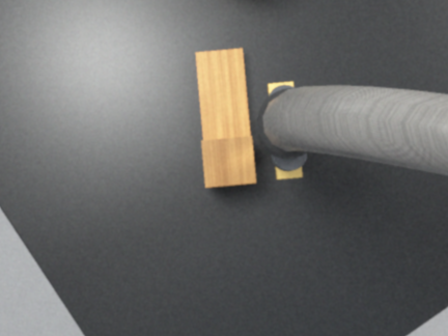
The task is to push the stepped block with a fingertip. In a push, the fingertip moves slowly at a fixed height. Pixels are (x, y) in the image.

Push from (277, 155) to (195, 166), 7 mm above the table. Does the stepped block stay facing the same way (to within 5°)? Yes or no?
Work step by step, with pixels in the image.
In the image, it goes mostly left.
The center of mass is at (227, 140).
The push's line passes below the center of mass.
Pushing left, below the center of mass, turns it clockwise.
Answer: No
